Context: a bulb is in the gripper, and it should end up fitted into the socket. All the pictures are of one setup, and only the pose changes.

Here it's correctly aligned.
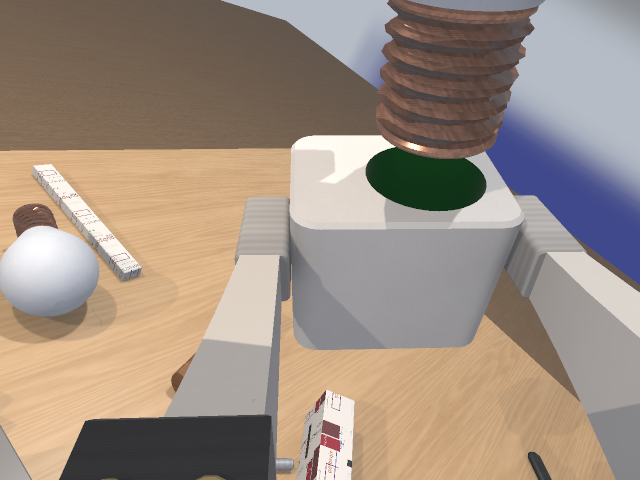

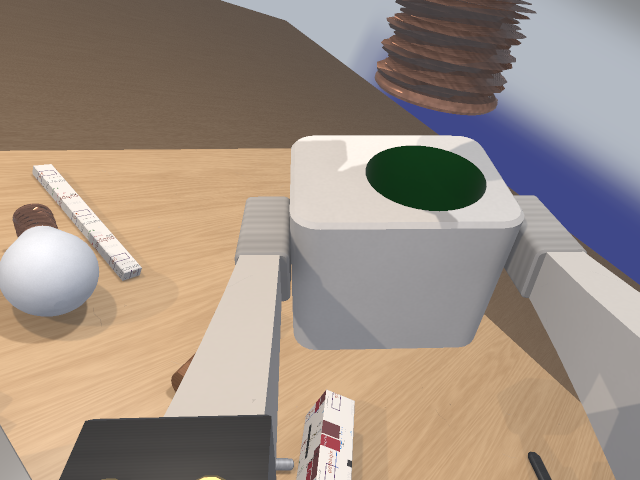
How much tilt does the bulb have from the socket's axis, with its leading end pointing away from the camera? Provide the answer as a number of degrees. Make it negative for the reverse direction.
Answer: -8
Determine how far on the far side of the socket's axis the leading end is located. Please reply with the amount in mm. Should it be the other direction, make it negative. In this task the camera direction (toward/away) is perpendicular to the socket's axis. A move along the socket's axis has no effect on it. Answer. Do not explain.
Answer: +1.4
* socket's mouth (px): (425, 174)
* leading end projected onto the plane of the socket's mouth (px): (418, 170)
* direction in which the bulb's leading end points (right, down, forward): [-0.16, 0.80, 0.57]
